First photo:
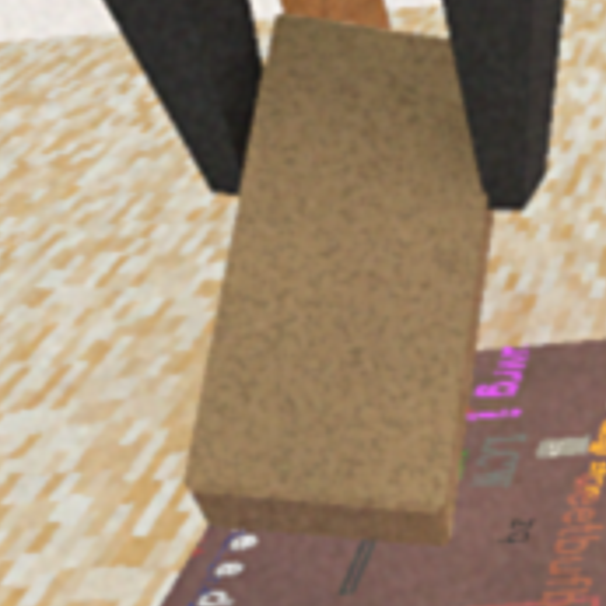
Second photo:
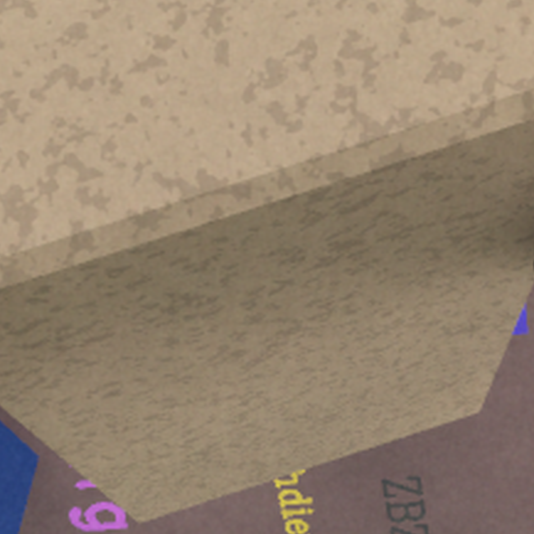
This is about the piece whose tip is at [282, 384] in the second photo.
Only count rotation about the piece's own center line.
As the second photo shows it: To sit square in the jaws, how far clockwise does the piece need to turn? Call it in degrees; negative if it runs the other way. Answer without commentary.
14.9
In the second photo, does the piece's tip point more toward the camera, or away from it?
Away
